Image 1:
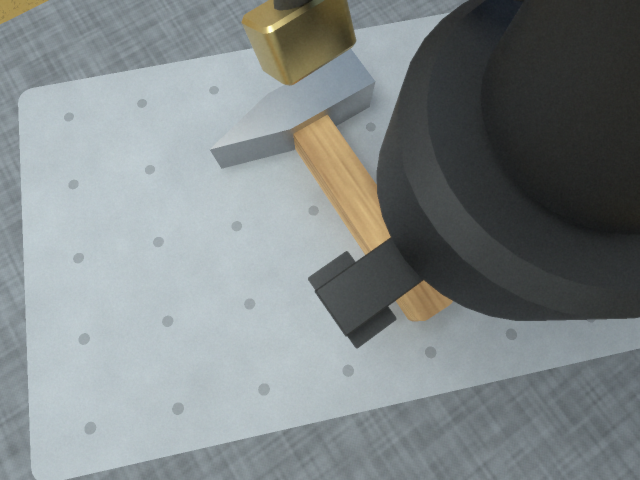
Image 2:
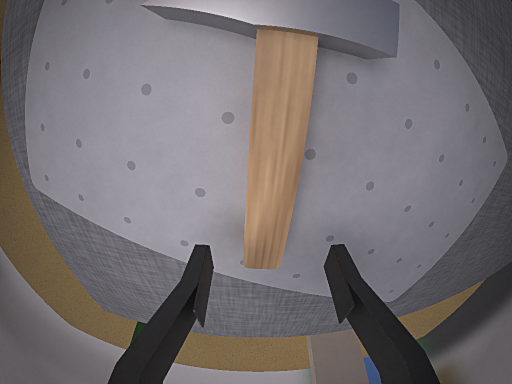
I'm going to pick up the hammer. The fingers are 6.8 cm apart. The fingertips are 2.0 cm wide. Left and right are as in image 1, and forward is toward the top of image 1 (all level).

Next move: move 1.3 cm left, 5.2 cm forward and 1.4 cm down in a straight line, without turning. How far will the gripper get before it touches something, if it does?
All the way
